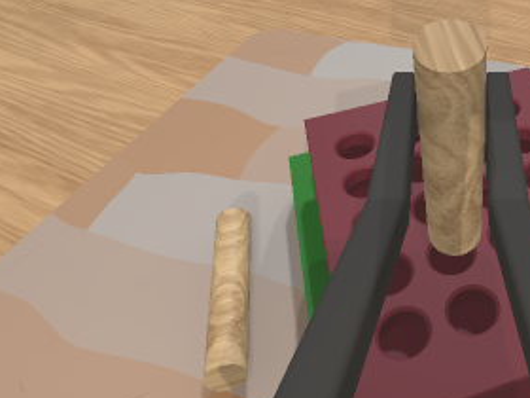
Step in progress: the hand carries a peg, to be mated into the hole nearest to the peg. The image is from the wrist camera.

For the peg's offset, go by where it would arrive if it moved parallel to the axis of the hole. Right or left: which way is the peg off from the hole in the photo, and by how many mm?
Left, 3.2 mm

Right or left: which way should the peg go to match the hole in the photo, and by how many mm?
Right, 3.2 mm

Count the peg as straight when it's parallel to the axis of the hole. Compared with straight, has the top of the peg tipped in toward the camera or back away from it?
It has tipped 12 degrees in toward the camera.

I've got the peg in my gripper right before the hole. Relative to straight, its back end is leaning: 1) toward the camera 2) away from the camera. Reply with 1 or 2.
1

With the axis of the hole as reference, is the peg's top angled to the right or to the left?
right

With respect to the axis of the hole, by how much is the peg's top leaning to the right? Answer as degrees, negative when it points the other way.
2

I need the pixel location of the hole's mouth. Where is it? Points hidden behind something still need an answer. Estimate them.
(472, 309)

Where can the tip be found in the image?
(454, 229)

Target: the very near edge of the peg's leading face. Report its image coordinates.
(456, 255)

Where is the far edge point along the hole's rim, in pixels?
(470, 287)

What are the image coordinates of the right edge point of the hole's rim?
(497, 307)

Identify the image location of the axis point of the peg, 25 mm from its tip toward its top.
(453, 174)

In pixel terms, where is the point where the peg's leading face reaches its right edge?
(481, 228)

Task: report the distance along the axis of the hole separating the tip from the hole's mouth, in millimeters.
33.0

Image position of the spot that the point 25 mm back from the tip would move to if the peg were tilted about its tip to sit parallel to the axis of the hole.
(449, 156)

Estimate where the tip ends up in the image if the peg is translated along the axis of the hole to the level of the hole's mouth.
(460, 310)

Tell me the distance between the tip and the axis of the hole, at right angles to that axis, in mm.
3.2
